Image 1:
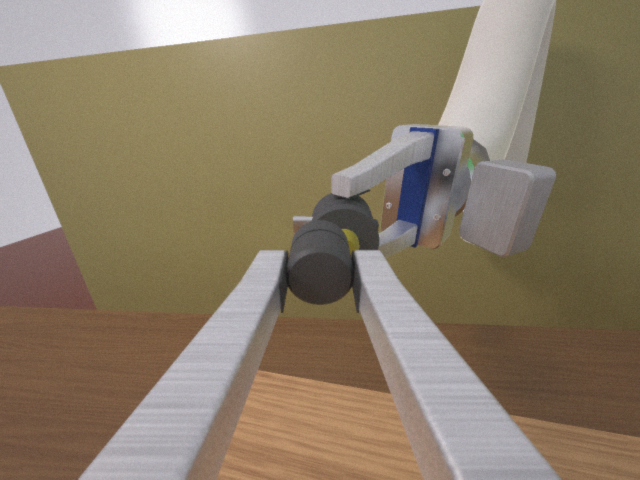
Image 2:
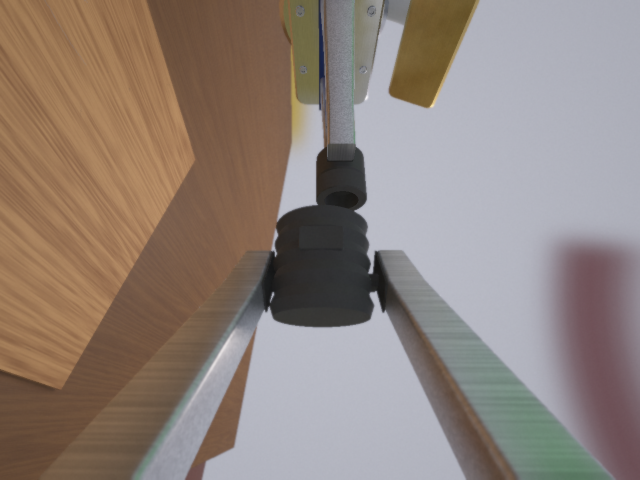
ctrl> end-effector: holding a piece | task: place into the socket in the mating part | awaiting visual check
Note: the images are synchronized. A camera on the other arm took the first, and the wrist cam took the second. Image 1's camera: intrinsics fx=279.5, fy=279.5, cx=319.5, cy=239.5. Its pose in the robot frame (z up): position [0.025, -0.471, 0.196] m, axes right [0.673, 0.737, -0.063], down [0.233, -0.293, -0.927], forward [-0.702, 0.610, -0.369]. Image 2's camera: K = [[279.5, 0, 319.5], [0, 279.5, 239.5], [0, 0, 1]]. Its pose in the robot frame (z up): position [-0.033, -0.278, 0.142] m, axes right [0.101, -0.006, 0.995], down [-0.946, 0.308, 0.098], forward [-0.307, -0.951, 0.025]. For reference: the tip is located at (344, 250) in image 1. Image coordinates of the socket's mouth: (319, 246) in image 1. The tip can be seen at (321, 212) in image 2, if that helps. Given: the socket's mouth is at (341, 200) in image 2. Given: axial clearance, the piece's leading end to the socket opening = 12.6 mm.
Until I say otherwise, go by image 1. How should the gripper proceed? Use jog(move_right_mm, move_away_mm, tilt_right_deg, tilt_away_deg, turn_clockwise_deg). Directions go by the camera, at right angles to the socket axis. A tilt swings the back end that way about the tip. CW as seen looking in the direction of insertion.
jog(-10.1, -9.8, -2, 0, 0)
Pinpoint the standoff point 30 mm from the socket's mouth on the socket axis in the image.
(319, 218)
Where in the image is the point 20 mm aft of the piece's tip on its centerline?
(342, 232)
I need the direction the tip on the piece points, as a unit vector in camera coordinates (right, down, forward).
[-0.04, 0.44, -0.90]
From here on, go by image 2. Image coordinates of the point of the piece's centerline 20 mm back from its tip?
(321, 259)
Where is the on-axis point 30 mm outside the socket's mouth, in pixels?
(343, 264)
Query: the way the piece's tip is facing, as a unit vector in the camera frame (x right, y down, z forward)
[0.00, -0.89, 0.45]
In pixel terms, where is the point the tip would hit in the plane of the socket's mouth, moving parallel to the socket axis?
(321, 186)
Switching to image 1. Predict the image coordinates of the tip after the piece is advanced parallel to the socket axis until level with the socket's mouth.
(346, 264)
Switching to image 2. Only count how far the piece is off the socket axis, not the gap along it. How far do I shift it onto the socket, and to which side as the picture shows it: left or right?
8.2 mm to the right
